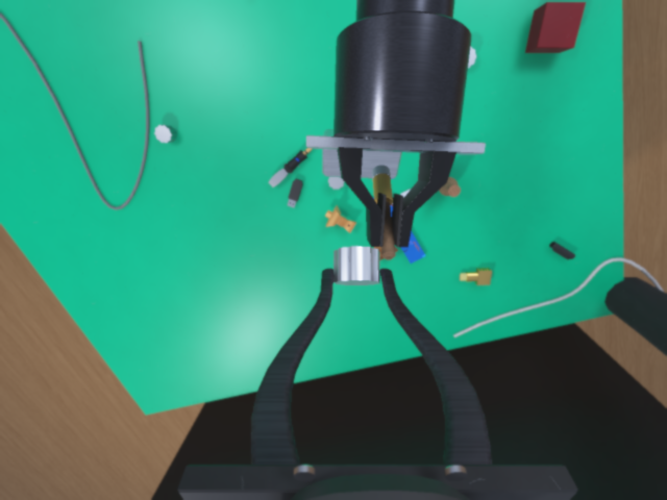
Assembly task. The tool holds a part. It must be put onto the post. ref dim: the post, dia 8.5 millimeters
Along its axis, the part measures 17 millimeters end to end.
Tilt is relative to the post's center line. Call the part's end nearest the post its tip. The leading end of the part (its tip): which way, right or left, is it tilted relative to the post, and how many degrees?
Right, 3°

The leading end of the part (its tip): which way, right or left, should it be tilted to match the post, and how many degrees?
Left, 3°

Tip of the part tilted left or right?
Right

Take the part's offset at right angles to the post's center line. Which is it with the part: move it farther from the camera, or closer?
Move it farther from the camera, 23 mm.

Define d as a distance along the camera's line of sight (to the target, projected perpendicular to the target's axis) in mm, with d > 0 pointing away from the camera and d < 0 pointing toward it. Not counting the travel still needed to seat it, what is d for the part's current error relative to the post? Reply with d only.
-23

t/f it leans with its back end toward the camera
false

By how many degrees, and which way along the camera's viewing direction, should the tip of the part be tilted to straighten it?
19° away from the camera

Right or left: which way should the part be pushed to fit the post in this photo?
It should be pushed to the right.

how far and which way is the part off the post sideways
18 mm left
